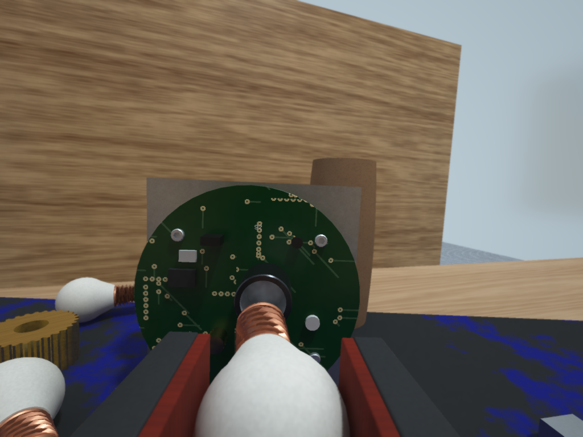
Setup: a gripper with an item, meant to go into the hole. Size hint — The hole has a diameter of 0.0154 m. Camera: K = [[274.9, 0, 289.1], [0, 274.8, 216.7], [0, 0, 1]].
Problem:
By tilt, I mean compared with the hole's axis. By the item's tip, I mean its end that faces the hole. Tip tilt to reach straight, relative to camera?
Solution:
8.1° away from the camera.
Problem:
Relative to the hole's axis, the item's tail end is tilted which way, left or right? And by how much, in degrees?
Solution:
9.8 degrees right
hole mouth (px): [263, 303]
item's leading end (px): [260, 322]
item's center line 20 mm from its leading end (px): [267, 380]
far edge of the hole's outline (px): [259, 325]
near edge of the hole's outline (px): [266, 281]
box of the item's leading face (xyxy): [236, 301, 283, 342]
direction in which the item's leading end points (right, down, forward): [-0.17, -0.26, 0.95]
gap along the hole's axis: 1.34 cm
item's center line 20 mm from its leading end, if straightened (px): [253, 367]
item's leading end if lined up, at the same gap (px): [259, 322]
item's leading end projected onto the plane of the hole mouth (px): [263, 303]
